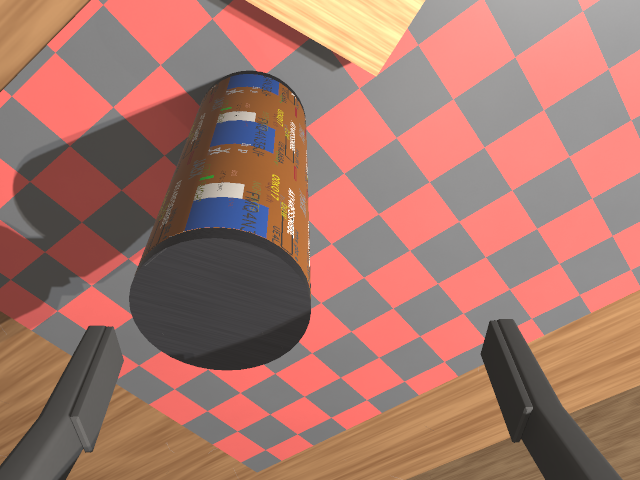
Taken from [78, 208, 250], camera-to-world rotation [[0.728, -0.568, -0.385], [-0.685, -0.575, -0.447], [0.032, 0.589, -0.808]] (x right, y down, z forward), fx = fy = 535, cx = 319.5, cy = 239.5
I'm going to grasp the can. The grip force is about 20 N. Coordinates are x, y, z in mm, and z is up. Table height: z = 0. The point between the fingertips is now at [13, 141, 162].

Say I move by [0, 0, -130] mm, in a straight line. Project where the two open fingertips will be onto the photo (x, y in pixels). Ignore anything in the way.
[201, 117] and [400, 116]

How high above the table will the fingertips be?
32 mm

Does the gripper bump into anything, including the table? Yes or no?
Yes

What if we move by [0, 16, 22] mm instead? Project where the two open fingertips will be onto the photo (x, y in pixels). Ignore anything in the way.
[12, 389] and [470, 380]
